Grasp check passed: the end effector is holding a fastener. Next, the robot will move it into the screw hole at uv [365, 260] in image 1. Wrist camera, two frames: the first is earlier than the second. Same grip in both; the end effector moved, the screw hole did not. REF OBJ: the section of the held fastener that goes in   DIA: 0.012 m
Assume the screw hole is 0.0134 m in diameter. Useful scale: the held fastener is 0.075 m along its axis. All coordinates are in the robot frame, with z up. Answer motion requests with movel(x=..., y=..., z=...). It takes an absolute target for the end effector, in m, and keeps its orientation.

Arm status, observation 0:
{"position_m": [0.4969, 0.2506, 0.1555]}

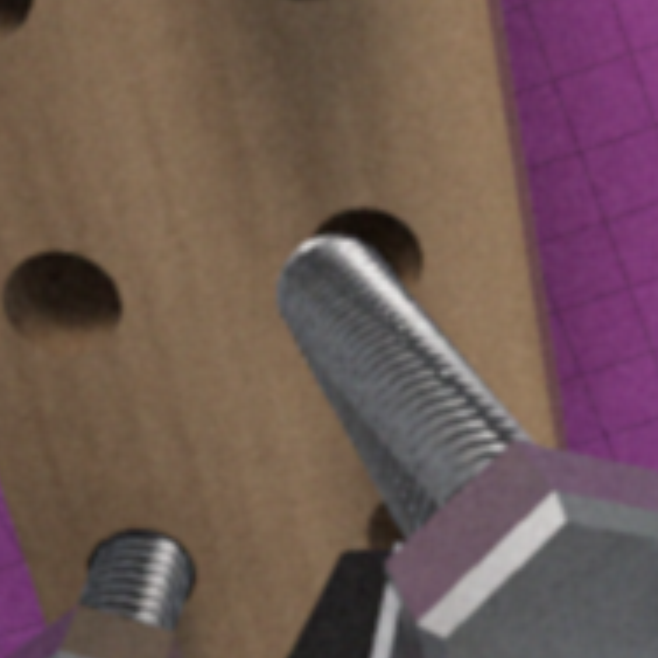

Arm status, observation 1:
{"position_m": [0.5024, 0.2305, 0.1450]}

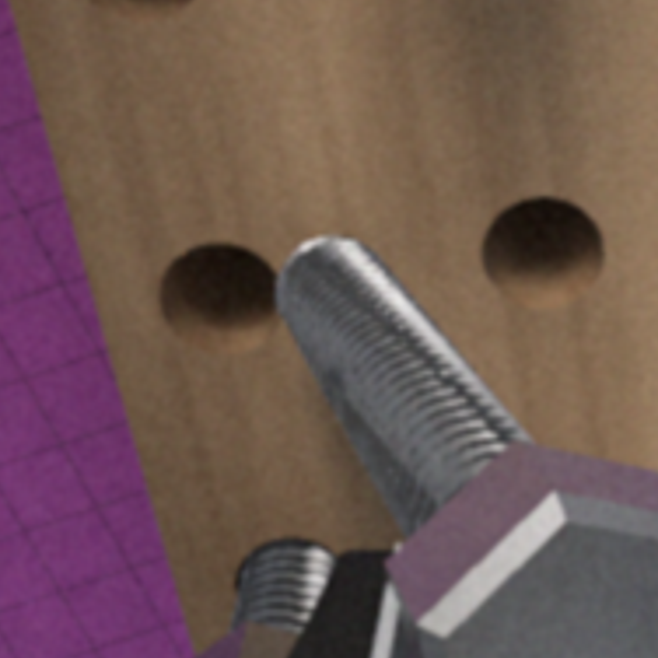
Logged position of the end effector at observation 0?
[0.4969, 0.2506, 0.1555]
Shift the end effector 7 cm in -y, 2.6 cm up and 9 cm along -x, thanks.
movel(x=0.4124, y=0.1605, z=0.1710)
